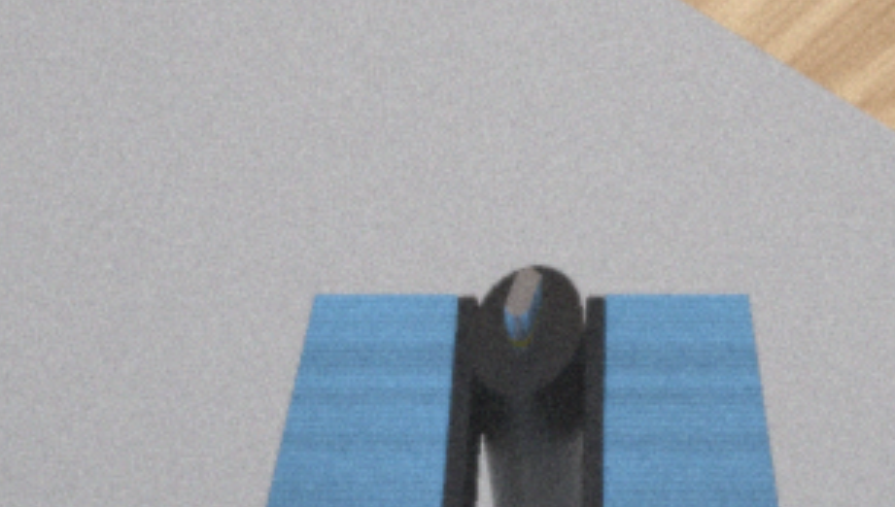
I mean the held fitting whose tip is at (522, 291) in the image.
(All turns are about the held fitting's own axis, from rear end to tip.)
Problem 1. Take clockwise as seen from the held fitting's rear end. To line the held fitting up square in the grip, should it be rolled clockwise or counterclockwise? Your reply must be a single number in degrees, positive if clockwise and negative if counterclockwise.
+17
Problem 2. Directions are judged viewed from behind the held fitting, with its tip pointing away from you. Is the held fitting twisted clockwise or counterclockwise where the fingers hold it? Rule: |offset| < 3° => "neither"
counterclockwise
